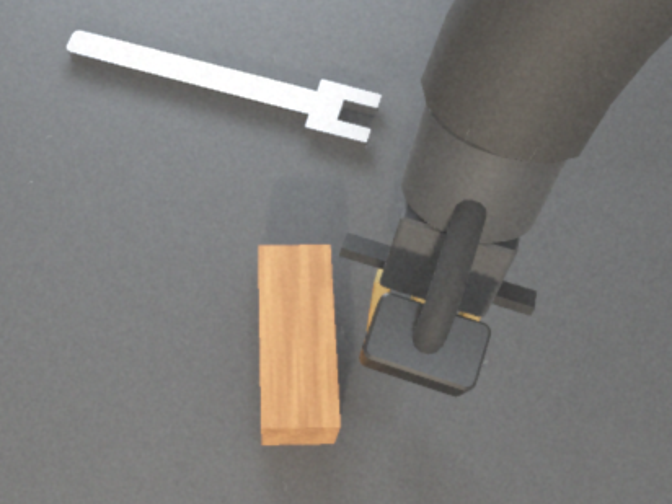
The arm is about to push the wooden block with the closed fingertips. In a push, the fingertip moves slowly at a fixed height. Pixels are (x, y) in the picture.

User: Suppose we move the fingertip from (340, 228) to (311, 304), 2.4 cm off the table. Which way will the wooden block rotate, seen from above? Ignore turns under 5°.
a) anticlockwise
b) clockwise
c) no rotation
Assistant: c
